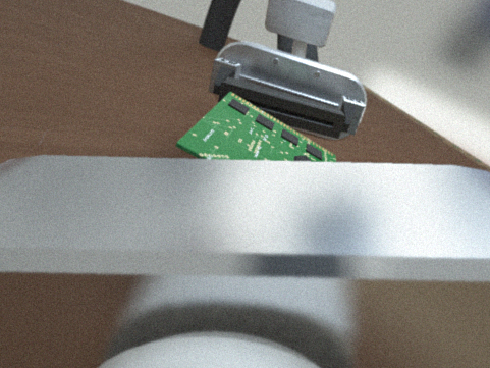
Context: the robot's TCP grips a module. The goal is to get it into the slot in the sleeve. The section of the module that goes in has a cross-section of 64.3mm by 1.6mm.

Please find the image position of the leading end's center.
[284, 125]

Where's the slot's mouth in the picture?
[283, 111]

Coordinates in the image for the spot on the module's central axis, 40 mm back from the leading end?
[276, 156]

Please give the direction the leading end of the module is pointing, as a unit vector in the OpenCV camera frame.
[0.00, -0.40, 0.91]

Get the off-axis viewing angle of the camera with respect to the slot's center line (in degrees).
13.8 degrees

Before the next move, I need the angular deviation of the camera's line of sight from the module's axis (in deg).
19.4 degrees

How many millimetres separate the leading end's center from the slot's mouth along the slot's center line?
Can't tell exactly when looking along the axis: roughly 23 to 44 mm. A side view would help.

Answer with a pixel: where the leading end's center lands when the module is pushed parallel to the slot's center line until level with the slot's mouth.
[283, 111]

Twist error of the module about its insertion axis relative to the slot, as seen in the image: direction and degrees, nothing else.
clockwise 15.9°

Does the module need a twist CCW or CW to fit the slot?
It needs a 15.9° twist CCW.

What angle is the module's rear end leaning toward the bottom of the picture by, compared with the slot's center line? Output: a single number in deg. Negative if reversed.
2.5

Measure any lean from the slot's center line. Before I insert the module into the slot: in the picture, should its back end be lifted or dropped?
Lifted

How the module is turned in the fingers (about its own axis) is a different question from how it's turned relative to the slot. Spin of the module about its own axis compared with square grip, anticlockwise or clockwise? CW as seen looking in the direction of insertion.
clockwise

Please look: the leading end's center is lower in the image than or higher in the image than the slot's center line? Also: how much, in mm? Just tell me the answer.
0.0 mm

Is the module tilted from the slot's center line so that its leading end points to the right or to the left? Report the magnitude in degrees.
right, 6.2 degrees
